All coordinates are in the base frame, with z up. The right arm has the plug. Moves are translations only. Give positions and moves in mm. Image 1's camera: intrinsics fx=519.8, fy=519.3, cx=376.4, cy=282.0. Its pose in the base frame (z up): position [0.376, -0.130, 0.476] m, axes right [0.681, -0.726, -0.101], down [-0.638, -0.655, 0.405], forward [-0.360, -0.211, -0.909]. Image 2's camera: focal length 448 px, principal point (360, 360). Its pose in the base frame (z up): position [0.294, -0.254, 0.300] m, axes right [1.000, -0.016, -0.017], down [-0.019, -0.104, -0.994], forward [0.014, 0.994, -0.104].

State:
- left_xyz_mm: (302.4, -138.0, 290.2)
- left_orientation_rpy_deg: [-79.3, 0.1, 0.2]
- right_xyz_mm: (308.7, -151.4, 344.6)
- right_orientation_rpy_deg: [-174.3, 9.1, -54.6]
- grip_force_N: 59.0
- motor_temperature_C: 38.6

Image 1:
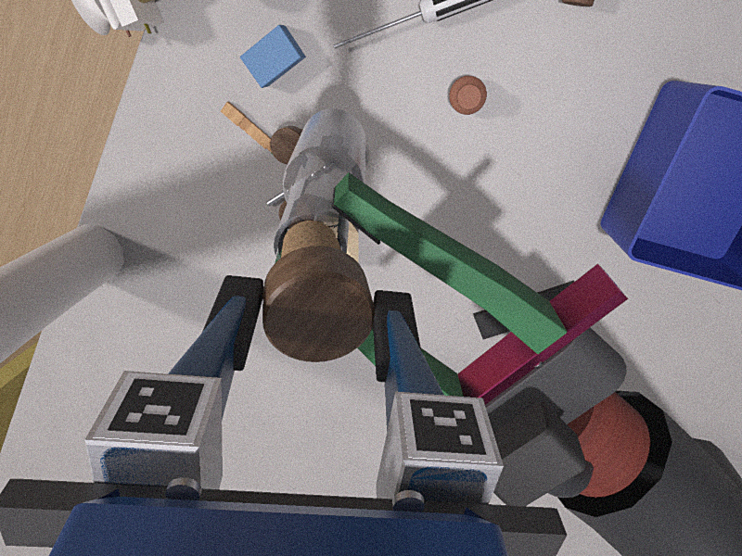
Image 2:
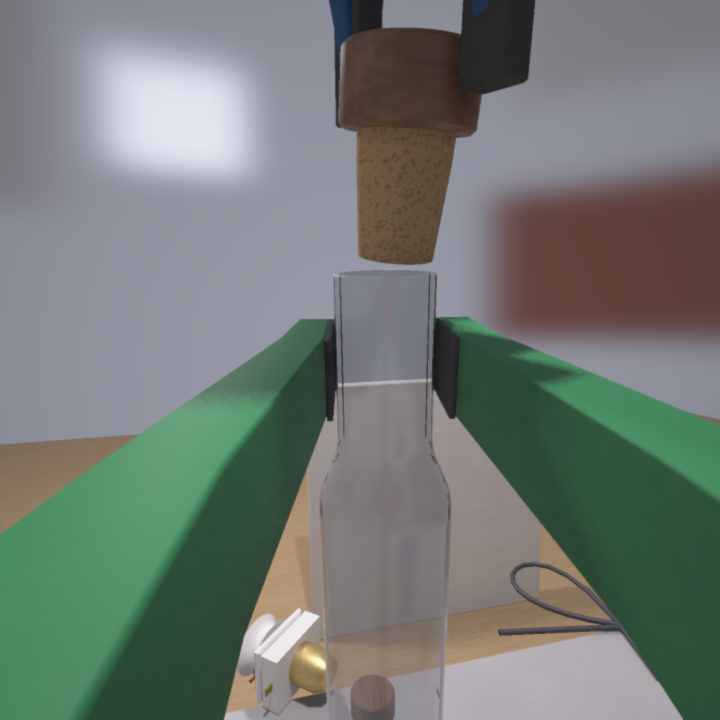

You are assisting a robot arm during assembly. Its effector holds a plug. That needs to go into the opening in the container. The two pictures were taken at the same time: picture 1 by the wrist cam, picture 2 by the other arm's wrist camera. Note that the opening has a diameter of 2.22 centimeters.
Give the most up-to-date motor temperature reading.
38.6 C
